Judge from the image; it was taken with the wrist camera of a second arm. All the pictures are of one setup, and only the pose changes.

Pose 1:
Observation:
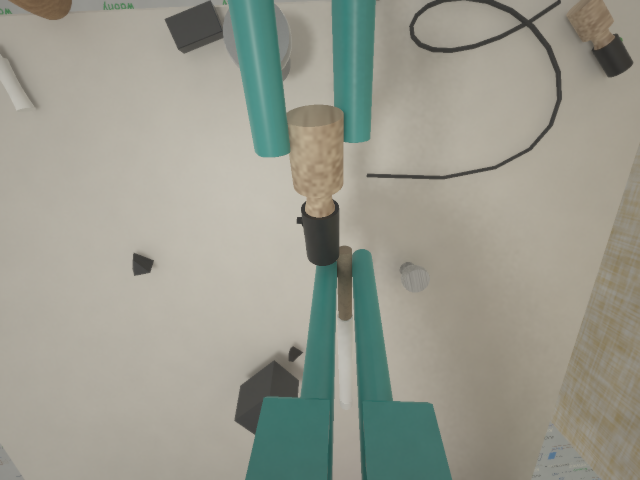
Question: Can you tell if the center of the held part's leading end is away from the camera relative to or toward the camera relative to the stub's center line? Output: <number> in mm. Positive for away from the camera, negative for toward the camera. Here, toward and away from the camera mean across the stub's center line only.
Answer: -5.9
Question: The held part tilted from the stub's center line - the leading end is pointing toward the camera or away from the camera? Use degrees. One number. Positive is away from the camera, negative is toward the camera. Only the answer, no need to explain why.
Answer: 11
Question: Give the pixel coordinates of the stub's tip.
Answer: [344, 249]
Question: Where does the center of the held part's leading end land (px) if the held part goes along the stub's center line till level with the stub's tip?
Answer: [323, 257]
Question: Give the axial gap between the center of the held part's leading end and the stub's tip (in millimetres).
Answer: 1.9 mm

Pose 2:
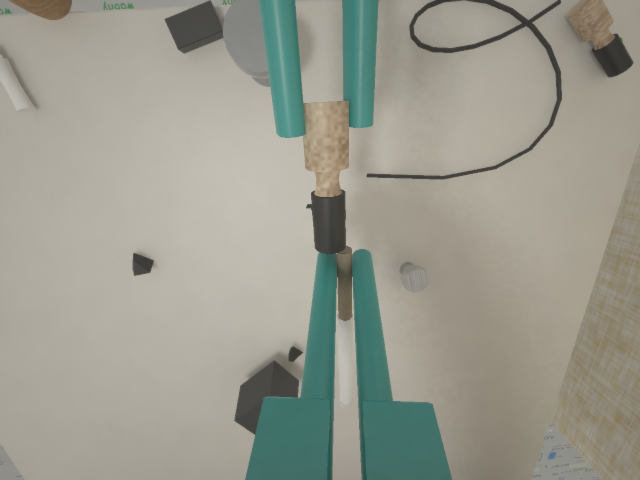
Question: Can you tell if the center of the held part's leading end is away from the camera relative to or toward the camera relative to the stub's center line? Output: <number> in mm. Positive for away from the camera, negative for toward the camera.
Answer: 1.4
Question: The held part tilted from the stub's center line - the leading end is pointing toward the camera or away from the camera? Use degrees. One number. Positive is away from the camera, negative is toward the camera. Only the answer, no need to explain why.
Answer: -6
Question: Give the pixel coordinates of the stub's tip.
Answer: [344, 249]
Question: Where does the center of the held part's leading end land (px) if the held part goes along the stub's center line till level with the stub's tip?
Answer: [330, 248]
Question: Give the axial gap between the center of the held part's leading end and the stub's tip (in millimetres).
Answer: 1.6 mm

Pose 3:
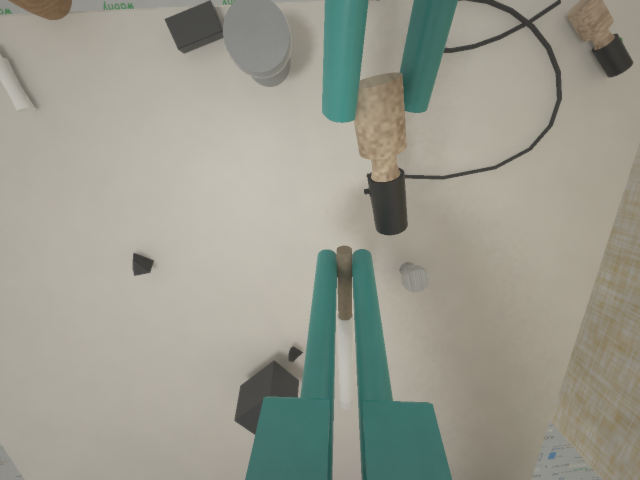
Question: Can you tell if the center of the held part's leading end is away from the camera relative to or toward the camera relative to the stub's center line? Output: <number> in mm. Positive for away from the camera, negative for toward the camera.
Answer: 10.4
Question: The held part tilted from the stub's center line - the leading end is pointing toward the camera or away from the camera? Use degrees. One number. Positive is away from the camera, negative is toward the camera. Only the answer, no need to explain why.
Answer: 6
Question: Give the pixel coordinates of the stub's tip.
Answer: [344, 249]
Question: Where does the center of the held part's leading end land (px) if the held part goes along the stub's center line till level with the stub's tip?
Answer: [389, 241]
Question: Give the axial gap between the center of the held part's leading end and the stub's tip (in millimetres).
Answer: 10.2 mm

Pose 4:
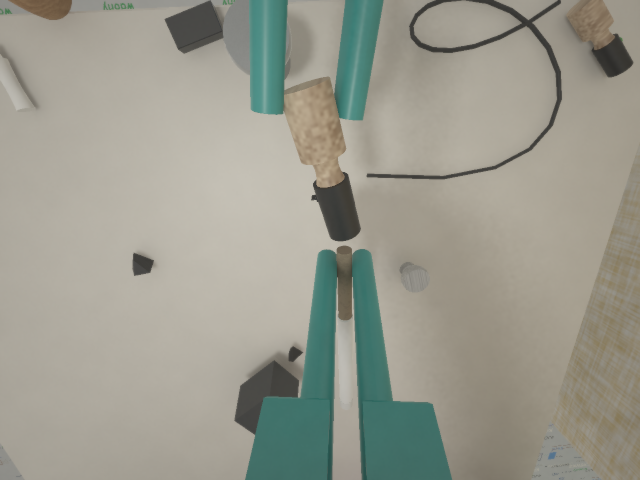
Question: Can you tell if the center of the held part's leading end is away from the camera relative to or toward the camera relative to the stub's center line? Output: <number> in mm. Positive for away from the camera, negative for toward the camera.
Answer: 1.9
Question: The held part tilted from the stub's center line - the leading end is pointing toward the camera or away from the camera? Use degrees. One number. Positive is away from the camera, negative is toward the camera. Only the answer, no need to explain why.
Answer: 4
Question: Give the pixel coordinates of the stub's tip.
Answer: [344, 249]
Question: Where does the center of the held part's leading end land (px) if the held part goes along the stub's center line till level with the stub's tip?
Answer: [345, 247]
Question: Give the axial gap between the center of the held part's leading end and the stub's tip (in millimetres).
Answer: 10.6 mm

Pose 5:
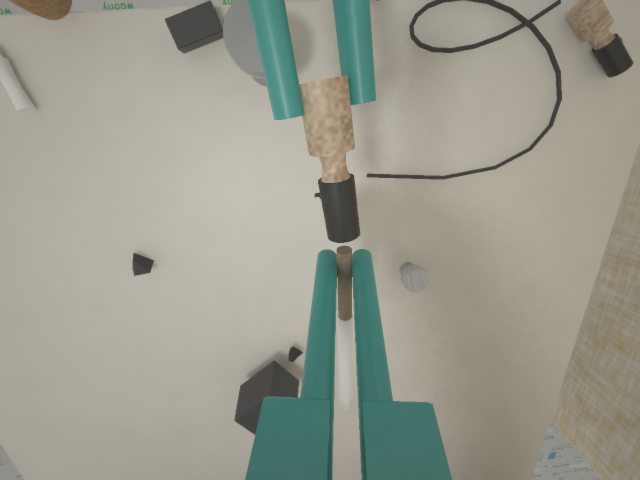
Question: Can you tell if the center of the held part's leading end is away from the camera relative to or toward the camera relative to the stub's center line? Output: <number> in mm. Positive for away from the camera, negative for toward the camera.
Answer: -1.3
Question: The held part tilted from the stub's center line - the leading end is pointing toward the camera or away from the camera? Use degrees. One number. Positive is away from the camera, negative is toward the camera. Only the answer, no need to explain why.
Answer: -5
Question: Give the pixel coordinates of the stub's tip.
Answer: [344, 249]
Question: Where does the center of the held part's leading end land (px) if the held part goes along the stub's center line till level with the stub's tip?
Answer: [344, 251]
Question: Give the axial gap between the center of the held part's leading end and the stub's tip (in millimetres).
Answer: 10.4 mm
